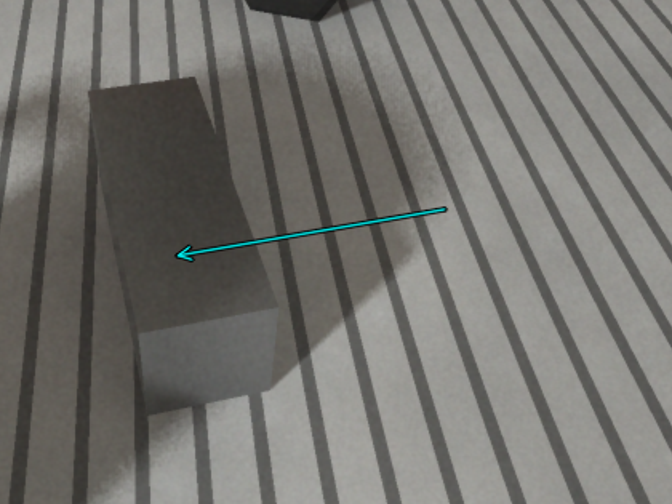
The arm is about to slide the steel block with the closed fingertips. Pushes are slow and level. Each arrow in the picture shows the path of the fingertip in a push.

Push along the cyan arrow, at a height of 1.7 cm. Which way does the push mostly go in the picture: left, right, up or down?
left

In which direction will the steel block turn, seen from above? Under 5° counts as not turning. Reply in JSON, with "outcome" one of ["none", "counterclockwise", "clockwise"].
{"outcome": "clockwise"}
